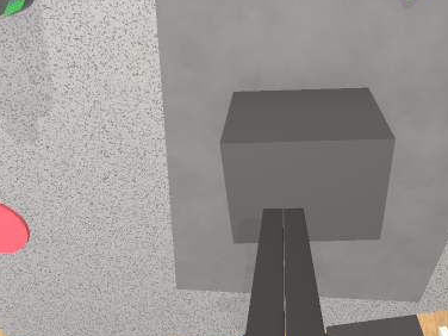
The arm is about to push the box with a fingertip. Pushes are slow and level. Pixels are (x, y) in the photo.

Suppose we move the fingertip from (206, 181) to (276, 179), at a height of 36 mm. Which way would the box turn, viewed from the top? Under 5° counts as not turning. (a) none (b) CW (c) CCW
c
